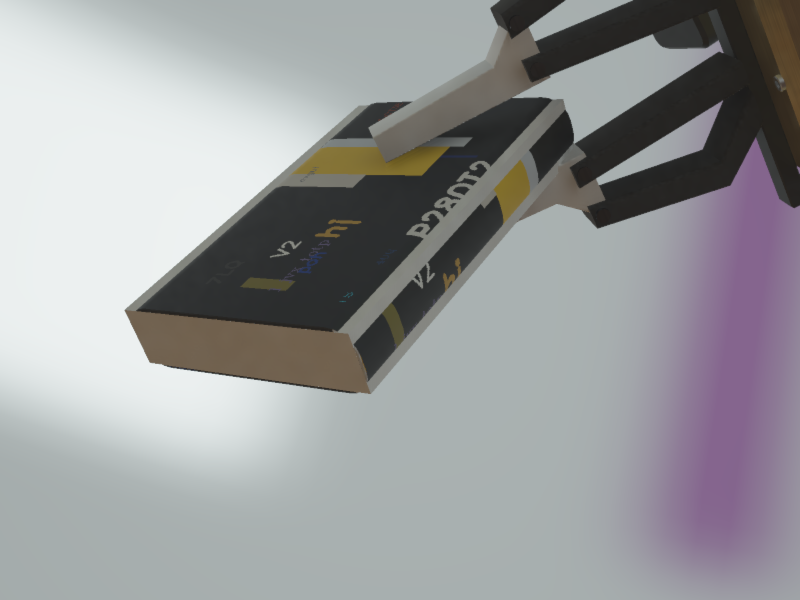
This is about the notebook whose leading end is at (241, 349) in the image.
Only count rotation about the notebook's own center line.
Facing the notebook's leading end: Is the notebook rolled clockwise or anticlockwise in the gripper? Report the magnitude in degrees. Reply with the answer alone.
11.7 degrees clockwise
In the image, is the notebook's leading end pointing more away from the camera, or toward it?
toward
